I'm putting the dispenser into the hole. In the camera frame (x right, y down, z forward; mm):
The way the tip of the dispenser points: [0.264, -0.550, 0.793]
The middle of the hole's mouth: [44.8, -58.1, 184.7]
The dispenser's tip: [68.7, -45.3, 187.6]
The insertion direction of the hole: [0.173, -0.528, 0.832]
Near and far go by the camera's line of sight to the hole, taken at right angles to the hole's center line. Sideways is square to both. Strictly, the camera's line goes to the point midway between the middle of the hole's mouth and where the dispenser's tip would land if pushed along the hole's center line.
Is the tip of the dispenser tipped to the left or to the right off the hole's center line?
right
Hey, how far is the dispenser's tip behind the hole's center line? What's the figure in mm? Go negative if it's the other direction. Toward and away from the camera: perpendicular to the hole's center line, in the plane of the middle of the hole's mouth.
21
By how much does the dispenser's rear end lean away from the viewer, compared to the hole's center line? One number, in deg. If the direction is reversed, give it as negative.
0
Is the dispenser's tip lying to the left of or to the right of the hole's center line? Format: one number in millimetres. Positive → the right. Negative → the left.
18
